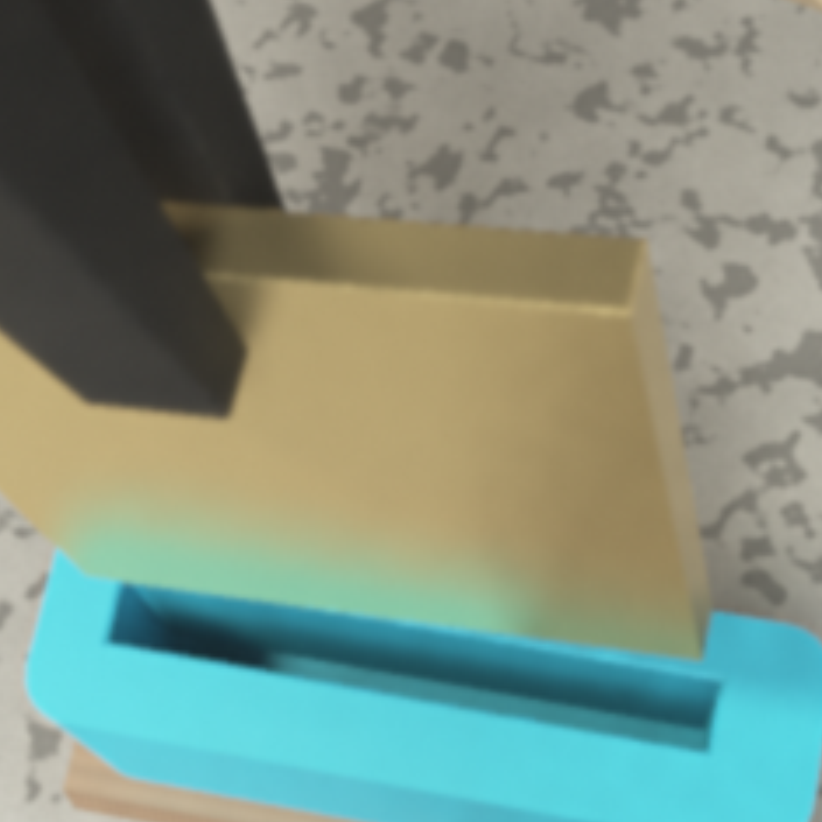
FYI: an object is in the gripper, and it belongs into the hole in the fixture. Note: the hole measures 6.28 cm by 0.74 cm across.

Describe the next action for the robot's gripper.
Tilt the object's rear end 6 degrees right and 8 degrees to the near side, pivoting on its leading end. Shift the object 2 mm to the near side. Then guide it straight in.
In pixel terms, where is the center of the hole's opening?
(409, 659)
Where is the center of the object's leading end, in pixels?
(386, 592)
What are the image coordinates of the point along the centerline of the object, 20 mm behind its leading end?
(328, 500)
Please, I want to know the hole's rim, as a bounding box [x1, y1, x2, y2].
[106, 573, 721, 750]
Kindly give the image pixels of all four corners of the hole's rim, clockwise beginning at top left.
(123, 573), (721, 679), (708, 750), (106, 640)
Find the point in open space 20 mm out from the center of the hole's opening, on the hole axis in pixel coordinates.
(389, 603)
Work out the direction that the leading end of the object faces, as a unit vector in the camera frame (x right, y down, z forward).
[0.20, 0.30, 0.93]
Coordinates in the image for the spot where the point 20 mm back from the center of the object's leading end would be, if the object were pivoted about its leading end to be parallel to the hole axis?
(360, 521)
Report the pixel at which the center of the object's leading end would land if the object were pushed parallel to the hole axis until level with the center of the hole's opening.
(403, 639)
